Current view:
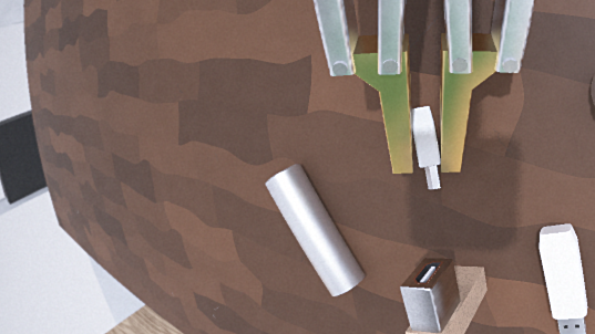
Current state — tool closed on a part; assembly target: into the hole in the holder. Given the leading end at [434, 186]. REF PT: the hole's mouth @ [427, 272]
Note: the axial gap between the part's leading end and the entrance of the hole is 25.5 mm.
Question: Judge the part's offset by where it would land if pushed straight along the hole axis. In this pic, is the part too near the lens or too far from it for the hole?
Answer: Too far
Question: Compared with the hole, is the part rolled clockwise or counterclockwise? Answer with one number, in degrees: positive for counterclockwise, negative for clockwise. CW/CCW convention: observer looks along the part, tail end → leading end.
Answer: 24
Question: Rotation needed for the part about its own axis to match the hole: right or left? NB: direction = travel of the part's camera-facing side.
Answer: left
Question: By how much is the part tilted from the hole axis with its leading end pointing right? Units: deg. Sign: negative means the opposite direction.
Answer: -1
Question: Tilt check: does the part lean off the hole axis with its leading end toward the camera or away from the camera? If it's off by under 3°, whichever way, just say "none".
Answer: toward
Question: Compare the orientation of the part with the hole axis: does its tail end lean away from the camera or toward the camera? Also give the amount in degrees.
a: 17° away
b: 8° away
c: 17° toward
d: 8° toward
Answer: b
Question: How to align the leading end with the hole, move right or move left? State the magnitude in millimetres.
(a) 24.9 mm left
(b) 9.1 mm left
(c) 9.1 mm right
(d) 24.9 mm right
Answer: b
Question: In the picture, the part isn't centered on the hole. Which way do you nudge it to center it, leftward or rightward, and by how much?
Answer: Leftward, 9.1 mm
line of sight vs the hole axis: 62°
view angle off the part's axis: 82°
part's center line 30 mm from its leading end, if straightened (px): [420, 110]
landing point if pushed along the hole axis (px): [445, 245]
